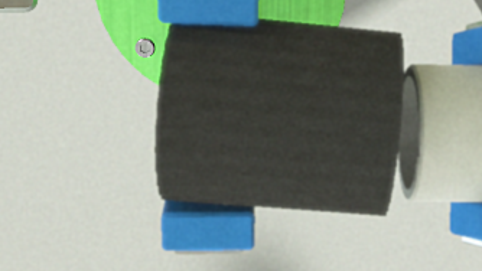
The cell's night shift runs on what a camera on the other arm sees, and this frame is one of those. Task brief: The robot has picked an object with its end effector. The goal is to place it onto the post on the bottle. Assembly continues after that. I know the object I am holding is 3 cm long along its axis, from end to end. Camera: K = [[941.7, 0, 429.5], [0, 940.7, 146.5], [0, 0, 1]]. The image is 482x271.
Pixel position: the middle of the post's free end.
(407, 132)
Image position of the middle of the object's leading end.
(392, 124)
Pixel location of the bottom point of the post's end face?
(407, 201)
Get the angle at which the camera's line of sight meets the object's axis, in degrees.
85°
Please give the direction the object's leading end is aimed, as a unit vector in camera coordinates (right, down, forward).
[0.99, 0.08, 0.13]
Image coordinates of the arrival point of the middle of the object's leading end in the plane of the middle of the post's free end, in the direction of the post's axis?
(411, 124)
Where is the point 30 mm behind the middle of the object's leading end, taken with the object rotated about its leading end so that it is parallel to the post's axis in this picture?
(170, 121)
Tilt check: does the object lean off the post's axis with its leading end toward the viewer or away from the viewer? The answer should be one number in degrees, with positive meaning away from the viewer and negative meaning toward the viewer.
-4
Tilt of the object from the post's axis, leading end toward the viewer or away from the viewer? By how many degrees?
Toward, 4°
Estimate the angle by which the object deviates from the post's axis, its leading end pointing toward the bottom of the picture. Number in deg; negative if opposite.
4
